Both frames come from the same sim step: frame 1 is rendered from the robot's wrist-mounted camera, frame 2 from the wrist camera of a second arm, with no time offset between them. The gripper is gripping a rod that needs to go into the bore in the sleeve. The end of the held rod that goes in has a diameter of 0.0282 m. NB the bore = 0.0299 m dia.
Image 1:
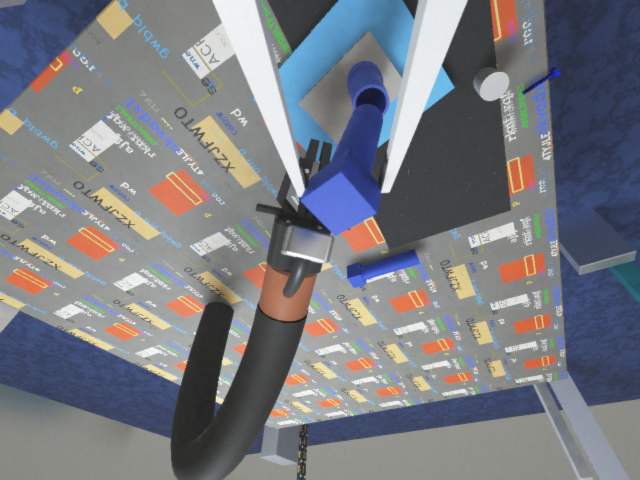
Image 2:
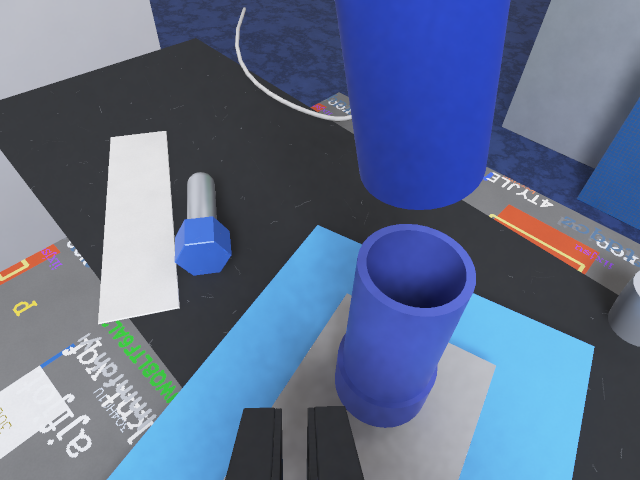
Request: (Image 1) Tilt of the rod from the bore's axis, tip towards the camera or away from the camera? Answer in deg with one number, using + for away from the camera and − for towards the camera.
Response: 5
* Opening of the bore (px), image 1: (370, 104)
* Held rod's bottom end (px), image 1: (366, 120)
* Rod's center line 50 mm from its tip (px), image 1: (358, 145)
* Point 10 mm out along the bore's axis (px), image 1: (371, 108)
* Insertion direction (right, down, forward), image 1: [0.01, -0.68, 0.73]
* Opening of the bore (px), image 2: (416, 266)
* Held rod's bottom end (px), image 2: (420, 164)
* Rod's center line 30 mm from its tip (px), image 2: (420, 36)
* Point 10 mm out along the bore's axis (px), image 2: (422, 243)
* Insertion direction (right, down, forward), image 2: [-0.04, 0.67, 0.74]
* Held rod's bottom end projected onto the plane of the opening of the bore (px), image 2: (393, 272)
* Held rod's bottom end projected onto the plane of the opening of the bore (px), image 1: (362, 104)
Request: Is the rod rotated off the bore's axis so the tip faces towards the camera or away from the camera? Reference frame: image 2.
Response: Away
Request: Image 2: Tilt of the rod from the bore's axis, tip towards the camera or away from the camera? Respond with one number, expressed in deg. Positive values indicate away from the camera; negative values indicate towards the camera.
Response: 7
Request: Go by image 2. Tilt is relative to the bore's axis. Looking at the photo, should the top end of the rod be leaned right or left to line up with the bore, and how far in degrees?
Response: Right, 10°
